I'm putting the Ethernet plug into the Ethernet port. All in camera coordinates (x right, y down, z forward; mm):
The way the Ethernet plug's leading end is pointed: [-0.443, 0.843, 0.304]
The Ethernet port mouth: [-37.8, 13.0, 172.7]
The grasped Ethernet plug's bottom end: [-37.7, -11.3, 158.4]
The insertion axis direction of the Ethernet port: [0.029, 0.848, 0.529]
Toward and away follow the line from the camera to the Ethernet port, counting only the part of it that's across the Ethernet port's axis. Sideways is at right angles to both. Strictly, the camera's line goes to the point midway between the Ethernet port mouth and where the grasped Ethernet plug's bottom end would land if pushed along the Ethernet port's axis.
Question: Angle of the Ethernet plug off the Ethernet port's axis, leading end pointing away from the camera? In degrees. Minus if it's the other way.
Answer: -3
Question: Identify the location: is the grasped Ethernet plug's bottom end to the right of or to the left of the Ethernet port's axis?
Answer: right
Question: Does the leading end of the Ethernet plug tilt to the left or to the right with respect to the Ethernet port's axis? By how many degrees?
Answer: 30 deg left
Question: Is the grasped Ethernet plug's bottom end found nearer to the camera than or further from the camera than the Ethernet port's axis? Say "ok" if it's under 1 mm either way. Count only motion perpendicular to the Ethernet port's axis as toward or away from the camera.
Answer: ok
